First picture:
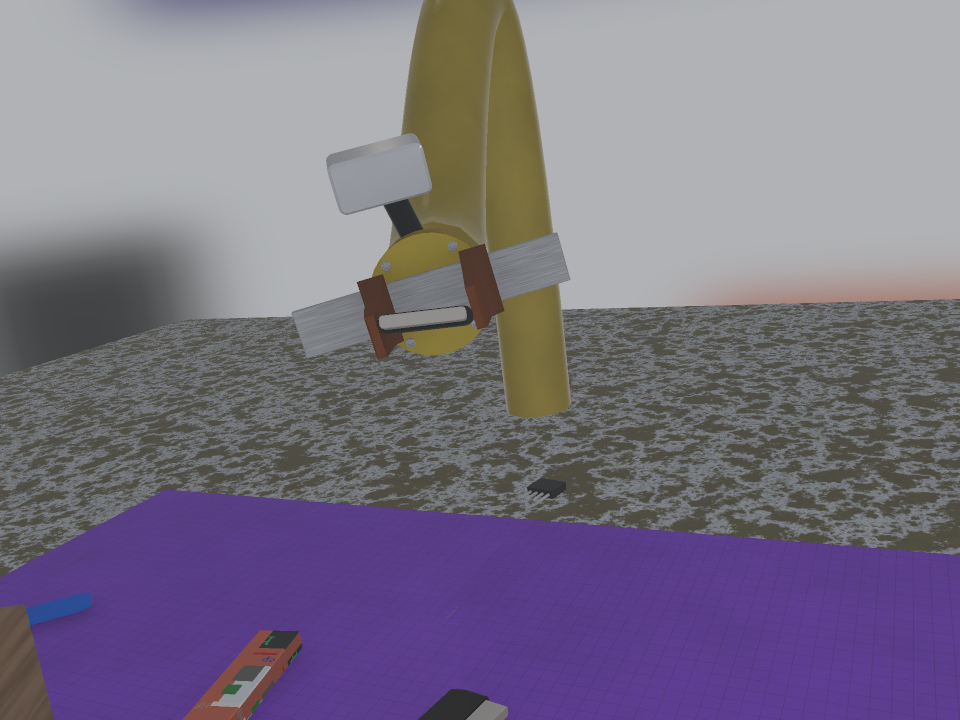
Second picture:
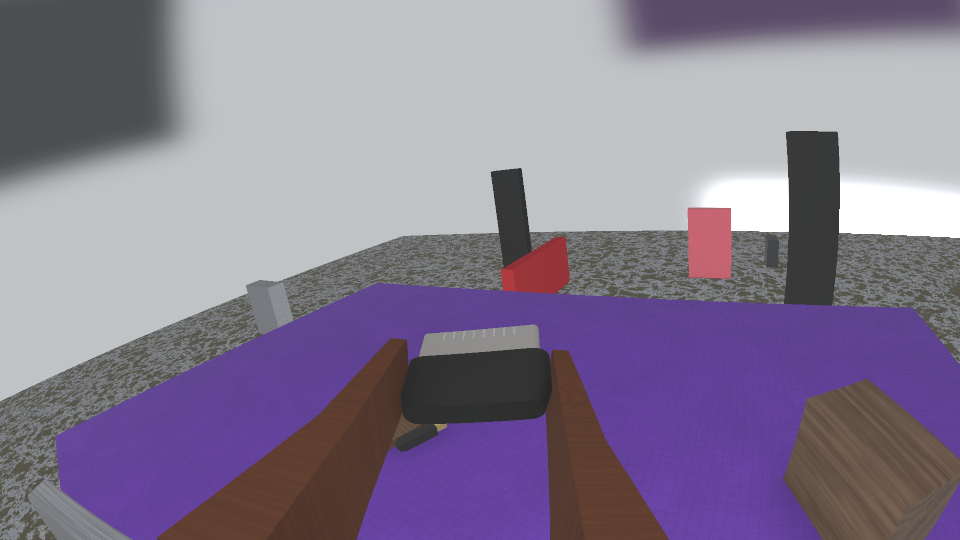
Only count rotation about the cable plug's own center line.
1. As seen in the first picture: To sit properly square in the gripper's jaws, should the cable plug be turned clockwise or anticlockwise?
anticlockwise
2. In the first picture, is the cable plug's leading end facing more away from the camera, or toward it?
toward
